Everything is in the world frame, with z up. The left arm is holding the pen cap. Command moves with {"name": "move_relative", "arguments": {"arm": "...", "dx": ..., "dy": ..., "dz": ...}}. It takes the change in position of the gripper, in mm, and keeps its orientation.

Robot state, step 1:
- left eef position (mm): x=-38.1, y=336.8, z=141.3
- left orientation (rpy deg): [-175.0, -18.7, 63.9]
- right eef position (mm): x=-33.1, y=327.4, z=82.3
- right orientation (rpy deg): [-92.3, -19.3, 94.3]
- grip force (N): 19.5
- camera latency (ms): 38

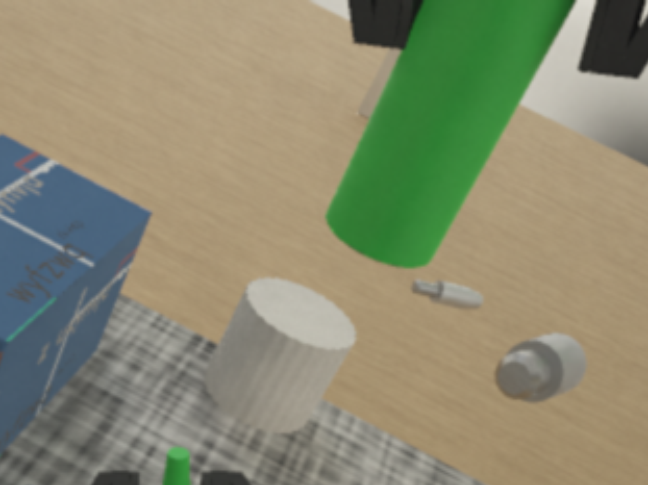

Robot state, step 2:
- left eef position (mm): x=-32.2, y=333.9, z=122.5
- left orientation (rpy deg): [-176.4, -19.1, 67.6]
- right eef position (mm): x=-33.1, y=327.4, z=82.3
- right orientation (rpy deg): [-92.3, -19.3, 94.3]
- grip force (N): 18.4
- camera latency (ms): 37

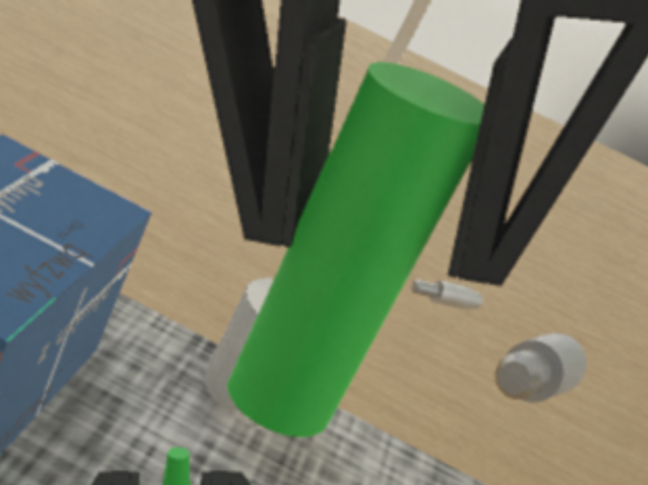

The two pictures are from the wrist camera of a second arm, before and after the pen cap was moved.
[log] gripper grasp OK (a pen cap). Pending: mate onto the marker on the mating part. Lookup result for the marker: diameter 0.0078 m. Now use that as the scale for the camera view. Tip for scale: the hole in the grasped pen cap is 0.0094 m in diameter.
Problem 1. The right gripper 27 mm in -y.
{"name": "move_relative", "arguments": {"arm": "right", "dx": 0.0, "dy": -27.0, "dz": 0.0}}

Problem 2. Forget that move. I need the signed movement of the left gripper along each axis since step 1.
x=5.9, y=-2.9, z=-18.8
